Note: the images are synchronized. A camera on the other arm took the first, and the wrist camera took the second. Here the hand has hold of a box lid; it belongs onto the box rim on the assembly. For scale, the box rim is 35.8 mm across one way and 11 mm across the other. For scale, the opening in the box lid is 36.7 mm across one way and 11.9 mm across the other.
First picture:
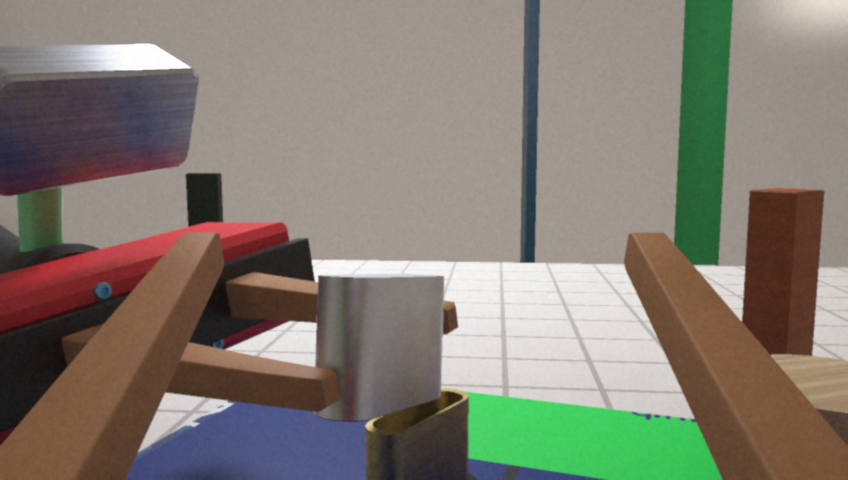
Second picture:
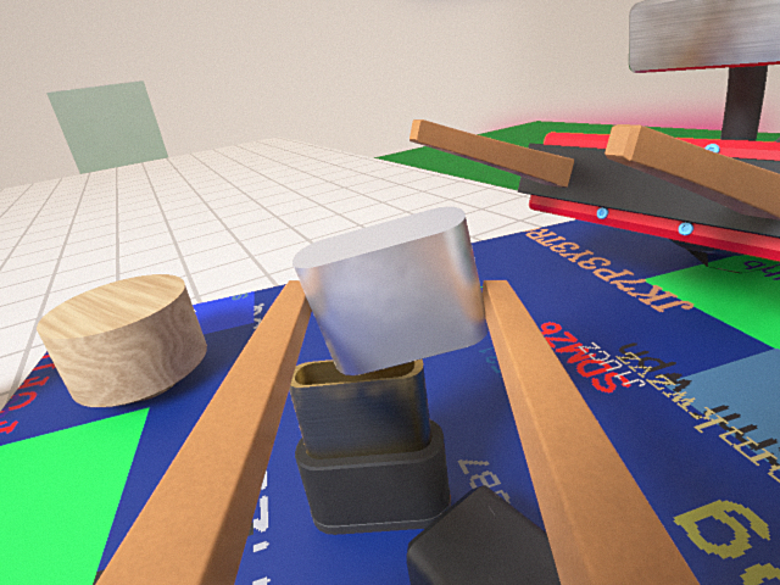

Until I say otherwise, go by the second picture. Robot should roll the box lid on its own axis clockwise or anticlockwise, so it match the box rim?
clockwise

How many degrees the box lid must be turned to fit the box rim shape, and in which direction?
4° clockwise

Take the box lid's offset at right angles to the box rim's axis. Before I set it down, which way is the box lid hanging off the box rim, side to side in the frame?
Right

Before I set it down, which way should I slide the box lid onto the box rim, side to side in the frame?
Left

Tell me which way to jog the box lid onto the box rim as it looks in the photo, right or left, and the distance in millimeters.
Left, 15 millimeters

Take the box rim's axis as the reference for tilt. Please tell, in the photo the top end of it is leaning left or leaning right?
left

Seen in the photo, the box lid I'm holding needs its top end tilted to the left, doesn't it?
No

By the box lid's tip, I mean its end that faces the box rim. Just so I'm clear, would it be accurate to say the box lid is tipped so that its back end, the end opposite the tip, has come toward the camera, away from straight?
Yes

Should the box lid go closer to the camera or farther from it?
Farther

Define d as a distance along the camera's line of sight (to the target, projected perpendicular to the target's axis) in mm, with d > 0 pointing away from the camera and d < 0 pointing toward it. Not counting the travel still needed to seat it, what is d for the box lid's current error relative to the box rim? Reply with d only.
-2

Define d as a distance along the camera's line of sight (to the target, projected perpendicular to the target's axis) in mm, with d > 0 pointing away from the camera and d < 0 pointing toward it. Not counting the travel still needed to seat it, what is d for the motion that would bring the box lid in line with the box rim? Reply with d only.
2

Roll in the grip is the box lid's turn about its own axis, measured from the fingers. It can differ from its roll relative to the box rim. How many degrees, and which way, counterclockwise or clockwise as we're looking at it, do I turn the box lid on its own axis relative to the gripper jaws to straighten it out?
4 degrees clockwise

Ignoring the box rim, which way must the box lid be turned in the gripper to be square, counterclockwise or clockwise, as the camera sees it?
It must be turned clockwise in the gripper.

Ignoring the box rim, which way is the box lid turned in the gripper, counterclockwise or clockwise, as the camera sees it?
It's turned counterclockwise in the gripper.
